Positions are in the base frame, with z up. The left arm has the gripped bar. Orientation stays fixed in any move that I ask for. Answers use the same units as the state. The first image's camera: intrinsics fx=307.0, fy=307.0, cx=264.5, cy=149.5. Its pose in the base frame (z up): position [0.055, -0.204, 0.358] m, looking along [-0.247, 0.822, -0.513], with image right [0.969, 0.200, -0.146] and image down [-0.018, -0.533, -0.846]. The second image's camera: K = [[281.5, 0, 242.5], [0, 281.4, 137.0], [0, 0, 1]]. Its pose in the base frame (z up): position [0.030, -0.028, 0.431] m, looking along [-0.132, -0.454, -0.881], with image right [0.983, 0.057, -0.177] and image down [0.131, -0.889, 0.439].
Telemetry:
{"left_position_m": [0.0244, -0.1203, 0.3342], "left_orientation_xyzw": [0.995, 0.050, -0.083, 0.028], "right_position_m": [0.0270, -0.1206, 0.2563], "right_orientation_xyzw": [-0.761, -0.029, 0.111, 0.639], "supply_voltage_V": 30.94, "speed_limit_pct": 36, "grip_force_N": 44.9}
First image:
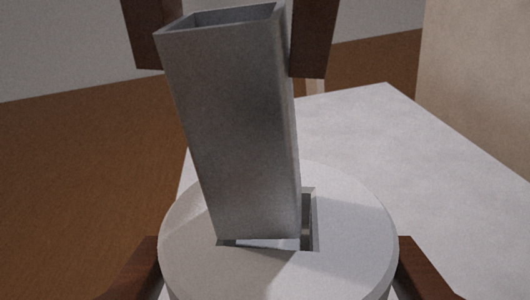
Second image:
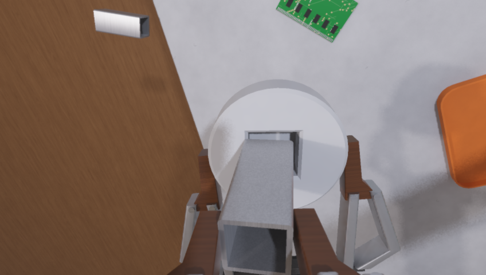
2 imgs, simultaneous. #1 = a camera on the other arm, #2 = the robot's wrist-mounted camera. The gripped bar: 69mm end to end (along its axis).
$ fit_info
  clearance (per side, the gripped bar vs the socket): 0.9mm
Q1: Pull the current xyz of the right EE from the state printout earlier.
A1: [0.0270, -0.1206, 0.2563]
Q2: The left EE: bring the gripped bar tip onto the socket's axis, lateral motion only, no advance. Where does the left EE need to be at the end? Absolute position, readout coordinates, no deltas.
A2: [0.0275, -0.1187, 0.3338]
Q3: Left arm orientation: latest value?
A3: [0.995, 0.050, -0.083, 0.028]
